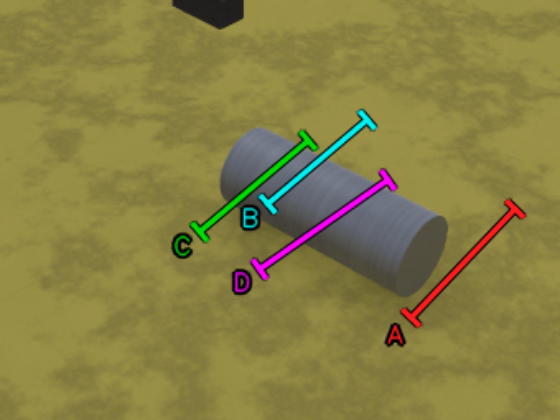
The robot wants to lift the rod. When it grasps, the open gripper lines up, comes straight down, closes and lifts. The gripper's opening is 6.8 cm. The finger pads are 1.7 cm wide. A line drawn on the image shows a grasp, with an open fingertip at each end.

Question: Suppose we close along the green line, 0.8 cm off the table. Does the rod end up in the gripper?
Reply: Yes
